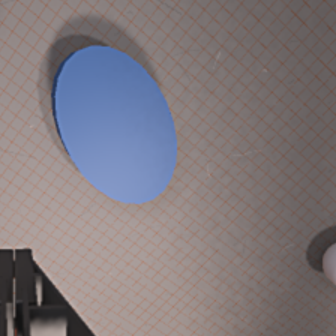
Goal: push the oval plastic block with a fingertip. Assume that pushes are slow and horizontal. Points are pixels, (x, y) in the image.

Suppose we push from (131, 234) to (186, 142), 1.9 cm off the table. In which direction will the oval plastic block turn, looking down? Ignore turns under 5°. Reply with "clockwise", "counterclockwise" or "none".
counterclockwise

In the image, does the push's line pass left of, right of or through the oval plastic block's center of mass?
Right of it

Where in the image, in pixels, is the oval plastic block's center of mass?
(112, 127)

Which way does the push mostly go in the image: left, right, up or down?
up
